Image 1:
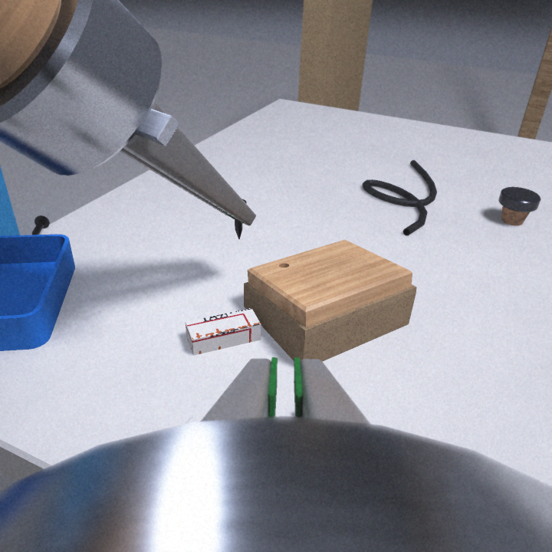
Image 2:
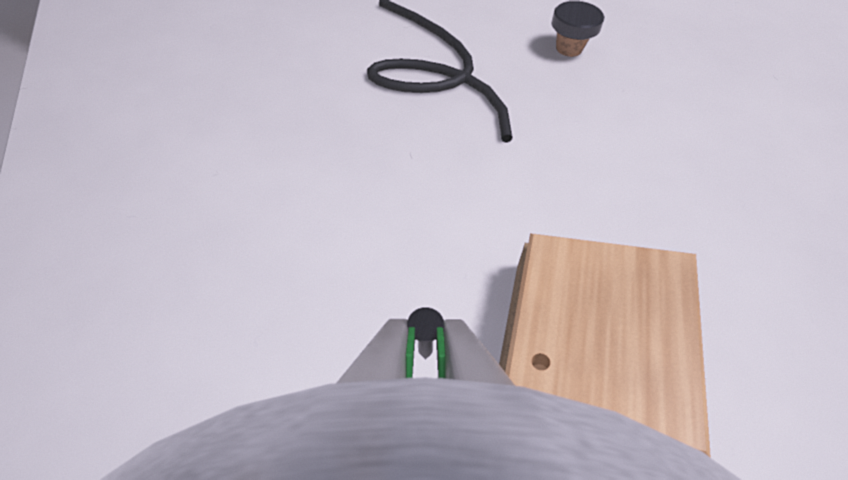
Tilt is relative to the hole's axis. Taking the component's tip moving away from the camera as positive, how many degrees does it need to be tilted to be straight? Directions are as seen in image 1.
-7°

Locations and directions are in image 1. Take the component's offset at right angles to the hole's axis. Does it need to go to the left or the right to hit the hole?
right

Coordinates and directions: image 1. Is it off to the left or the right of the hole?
left

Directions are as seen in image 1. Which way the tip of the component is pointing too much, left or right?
It points too much to the left.

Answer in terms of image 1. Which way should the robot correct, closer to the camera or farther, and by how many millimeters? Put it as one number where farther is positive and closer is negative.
-27 mm

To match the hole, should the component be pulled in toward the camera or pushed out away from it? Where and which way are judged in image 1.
Pulled in
